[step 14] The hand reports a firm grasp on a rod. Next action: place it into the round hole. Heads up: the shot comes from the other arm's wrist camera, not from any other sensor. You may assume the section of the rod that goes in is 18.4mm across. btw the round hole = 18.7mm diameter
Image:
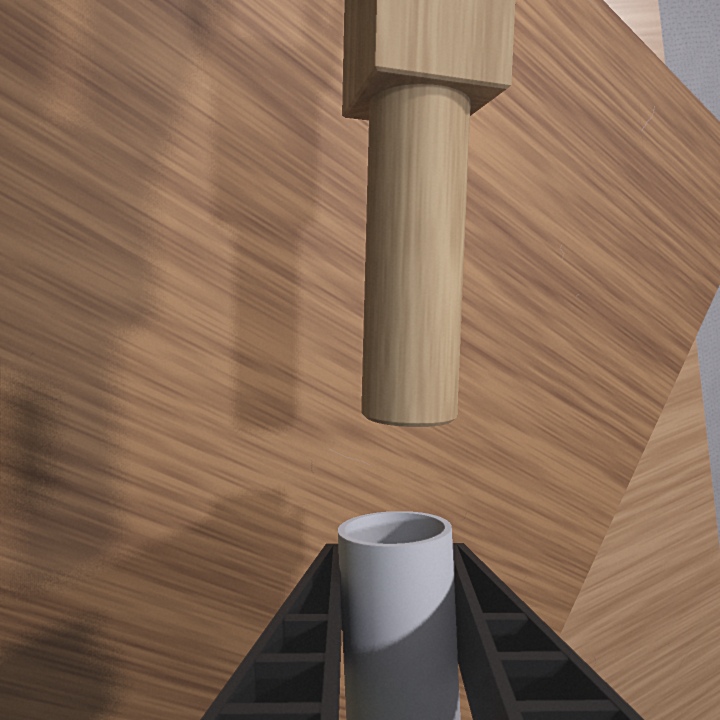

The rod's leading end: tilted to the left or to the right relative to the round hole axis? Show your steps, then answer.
Leading end at (408, 417)
50 mm back along its center line: (417, 150)
If it were straight, that would be at (396, 159)
The difference has a component of 20.5 px to the right
At about 5.32 px/mm, that's 20.5 / 5.32 = 3.9 mm
Its back end leans asin(3.9 / 50) = 4° that way, so its leading end points to the left
Answer: left

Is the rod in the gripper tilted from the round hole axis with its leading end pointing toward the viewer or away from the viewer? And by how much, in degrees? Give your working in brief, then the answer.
If it were straight, the rod would be seen about 84° from end-on
It's seen about 79° from end-on
Its back end leans 84 - 79 = 5° toward the viewer, so its leading end points away from the viewer
Answer: 5 degrees away

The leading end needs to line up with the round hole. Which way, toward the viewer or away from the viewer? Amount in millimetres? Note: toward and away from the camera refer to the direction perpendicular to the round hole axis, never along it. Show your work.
Leading end at (408, 417), round hole at (394, 527)
Gap along the axis ≈ 19.8 mm
Pushed straight in, it lands at (413, 520)
Its miss has a component of 6.0 px away from the viewer
Scale that way ≈ 1.58 px/mm
Offset = 6.0 / 1.58 = 3.8 mm
Answer: 3.8 mm toward

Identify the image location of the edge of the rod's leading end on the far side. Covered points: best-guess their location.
(407, 409)

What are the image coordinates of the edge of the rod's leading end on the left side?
(365, 416)

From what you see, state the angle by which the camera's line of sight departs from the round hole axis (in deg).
73

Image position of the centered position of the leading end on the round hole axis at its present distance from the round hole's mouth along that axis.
(389, 420)
